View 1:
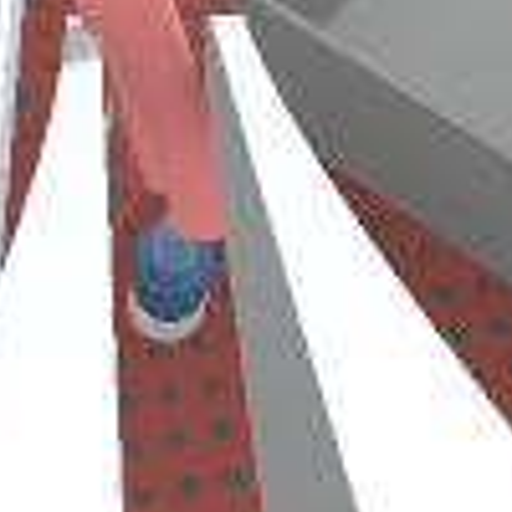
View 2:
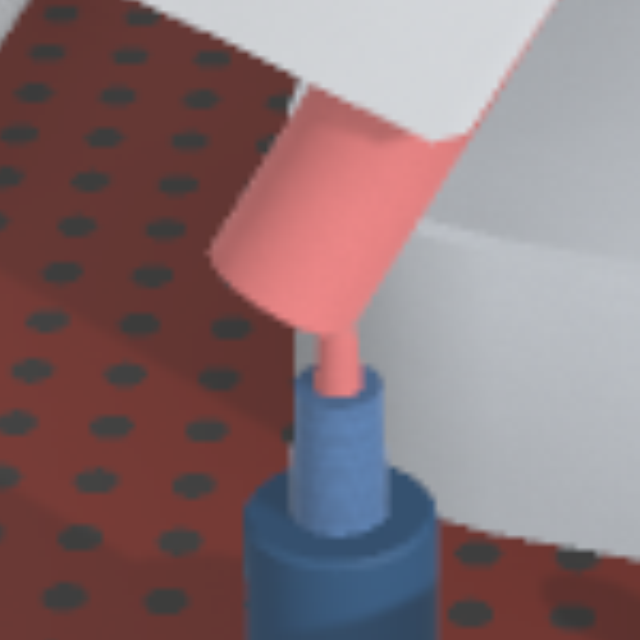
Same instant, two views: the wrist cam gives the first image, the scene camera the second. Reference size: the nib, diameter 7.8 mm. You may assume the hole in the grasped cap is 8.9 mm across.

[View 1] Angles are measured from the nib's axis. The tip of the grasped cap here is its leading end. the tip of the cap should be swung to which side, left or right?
left

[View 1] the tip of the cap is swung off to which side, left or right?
right

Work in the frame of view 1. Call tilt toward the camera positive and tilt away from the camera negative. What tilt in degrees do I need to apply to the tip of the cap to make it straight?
-23°

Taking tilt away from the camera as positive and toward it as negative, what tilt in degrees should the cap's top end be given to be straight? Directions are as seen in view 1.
-23°

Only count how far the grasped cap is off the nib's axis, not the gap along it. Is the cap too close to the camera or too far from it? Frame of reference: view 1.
Too close

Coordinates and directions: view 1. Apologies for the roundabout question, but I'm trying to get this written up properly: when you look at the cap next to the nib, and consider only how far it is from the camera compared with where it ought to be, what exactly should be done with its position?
Move it farther from the camera
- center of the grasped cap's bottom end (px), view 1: [213, 218]
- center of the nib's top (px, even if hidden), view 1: [180, 210]
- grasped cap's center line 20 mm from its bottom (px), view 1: [179, 128]
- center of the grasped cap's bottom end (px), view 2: [278, 292]
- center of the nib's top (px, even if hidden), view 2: [337, 299]
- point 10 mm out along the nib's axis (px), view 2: [335, 190]
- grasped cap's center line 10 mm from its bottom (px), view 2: [344, 186]
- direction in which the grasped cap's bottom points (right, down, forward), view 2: [-0.53, 0.83, 0.19]
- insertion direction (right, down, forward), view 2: [-0.04, 0.88, 0.48]
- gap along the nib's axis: 3 mm
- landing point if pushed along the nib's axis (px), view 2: [279, 330]
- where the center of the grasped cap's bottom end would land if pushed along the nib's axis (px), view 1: [211, 226]

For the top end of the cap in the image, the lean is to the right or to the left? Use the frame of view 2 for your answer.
right

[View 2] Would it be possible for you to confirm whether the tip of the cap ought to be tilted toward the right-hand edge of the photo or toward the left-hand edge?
It ought to be tilted toward the right-hand edge.
